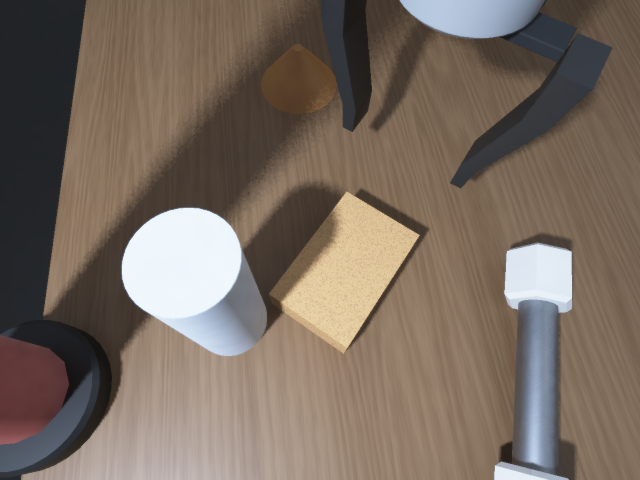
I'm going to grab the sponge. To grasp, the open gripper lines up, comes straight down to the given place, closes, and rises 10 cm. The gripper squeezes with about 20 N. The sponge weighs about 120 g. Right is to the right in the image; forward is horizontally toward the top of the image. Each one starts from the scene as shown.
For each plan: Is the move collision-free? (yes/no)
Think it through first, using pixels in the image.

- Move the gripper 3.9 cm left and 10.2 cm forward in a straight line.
Path of the gripper's tip: (407, 145) to (348, 40)
Height above the table: 4.9 cm to 4.9 cm
Nothing is in the way.
Answer: yes

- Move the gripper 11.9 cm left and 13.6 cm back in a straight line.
Path of the gripper's tip: (407, 145) to (219, 340)
Height above the table: 4.9 cm to 4.9 cm
After 13.3 cm, a finger hits the plastic cylinder at (215, 261).
Answer: no

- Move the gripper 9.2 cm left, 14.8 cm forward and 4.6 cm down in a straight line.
Path of the gripper's tip: (407, 145) to (287, 44)
Height above the table: 4.9 cm to 0.3 cm
After 7.5 cm, a finger hits the cone at (308, 63).
Answer: no
